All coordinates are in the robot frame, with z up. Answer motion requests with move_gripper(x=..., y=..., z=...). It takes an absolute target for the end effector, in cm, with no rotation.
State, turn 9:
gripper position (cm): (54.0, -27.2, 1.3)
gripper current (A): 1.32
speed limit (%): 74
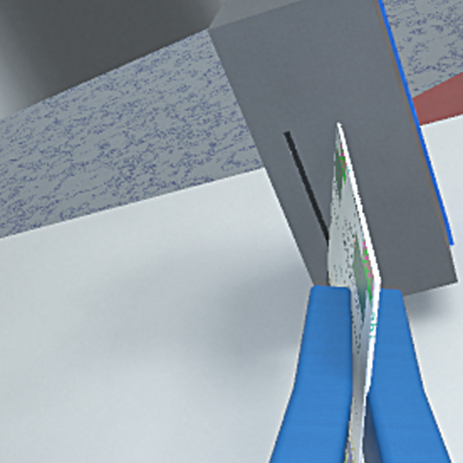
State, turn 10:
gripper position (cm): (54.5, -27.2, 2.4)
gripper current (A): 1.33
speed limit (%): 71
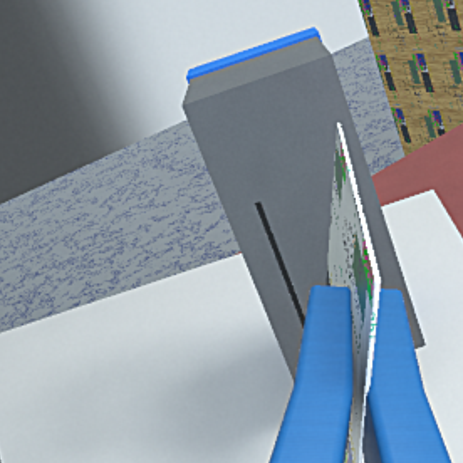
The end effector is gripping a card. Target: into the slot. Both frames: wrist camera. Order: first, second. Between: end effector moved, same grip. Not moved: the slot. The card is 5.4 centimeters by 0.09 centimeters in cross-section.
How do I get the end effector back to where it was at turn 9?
move_gripper(x=54.0, y=-27.2, z=1.3)

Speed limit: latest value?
71%
